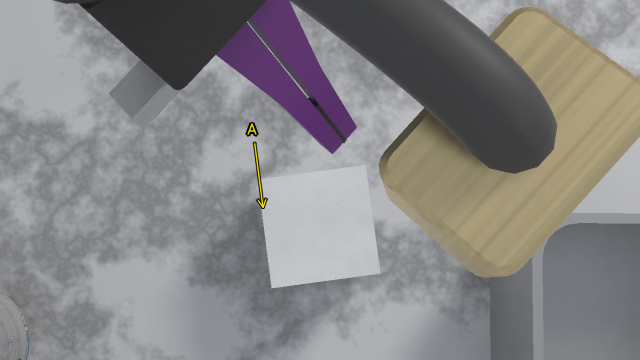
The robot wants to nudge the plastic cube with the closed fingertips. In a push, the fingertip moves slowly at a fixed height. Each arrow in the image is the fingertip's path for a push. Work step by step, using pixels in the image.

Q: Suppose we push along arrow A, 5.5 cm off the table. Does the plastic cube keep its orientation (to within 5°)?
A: Center of mass: (318, 225)
Path: (254, 143) to (262, 207)
Looking along the push, its line passes 3.0 cm right of the center of mass.
Pushing on the right turns it counterclockwise.
Answer: No
